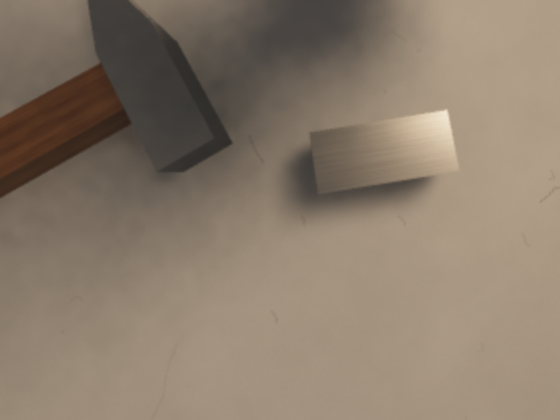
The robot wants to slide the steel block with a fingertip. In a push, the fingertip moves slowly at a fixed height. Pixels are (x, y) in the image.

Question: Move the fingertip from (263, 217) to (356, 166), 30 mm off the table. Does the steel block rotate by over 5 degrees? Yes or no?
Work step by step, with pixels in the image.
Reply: In the image, it goes mostly right.
The center of mass is at (380, 154).
The push's line passes through the center of mass.
Pushing right, through the center of mass, slides it with almost no turn.
Answer: No
